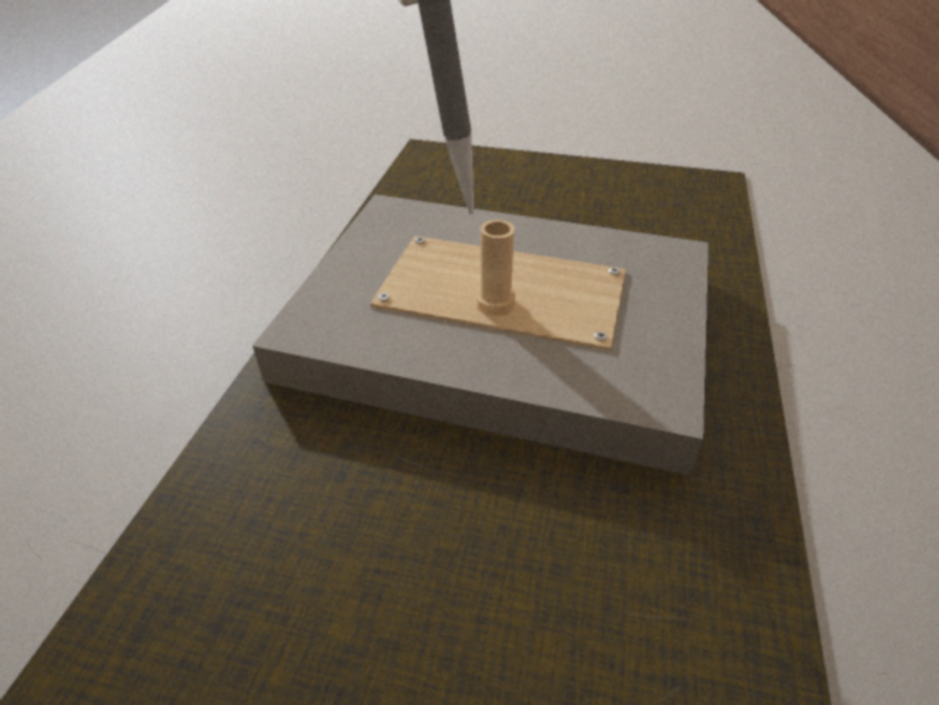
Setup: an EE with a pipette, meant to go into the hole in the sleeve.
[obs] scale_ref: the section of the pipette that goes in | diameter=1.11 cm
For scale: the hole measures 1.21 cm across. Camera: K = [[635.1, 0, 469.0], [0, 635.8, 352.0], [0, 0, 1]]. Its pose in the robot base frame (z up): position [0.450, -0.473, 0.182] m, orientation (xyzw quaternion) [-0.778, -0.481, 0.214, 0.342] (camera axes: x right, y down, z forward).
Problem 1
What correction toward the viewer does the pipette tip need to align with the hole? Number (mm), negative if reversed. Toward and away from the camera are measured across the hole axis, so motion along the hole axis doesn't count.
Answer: -6.2
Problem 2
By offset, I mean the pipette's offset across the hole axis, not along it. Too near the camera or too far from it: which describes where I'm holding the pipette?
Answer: Too near the camera.
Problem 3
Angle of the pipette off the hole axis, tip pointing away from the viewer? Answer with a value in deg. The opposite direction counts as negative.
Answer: 1
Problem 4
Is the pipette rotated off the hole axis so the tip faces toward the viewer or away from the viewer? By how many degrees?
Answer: 1° away
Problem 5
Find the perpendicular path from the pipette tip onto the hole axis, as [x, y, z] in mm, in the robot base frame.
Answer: [-0.1, 13.2, 0.0]
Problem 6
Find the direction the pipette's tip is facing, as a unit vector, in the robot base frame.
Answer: [0.06, 0.14, -0.99]
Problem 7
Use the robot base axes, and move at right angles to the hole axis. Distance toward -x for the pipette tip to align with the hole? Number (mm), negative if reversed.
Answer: 0.1
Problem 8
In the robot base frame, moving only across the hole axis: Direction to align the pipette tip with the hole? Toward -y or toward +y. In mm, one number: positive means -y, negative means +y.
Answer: -13.2
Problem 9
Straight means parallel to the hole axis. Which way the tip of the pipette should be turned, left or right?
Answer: It should be turned to the left.
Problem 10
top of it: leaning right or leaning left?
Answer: left
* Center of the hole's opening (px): (497, 228)
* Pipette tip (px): (471, 213)
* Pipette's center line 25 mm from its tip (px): (462, 160)
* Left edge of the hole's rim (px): (484, 228)
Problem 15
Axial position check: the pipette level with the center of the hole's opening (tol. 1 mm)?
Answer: No
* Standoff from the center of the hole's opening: 11.4 mm
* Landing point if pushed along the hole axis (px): (471, 235)
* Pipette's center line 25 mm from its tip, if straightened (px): (471, 159)
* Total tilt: 9°
